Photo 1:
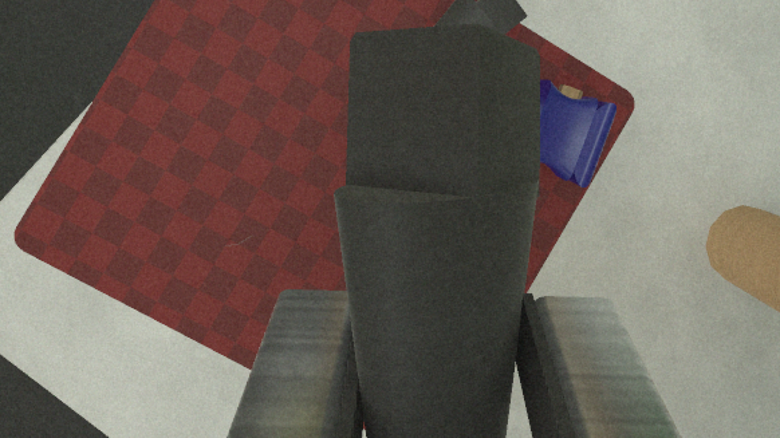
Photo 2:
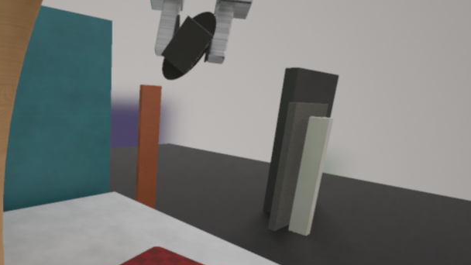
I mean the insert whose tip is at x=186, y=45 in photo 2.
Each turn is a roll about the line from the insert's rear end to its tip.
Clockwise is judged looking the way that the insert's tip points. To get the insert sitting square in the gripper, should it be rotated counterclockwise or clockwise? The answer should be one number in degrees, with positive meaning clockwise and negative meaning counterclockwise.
29
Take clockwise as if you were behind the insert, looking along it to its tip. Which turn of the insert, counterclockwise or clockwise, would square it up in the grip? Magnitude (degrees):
clockwise, 29 degrees
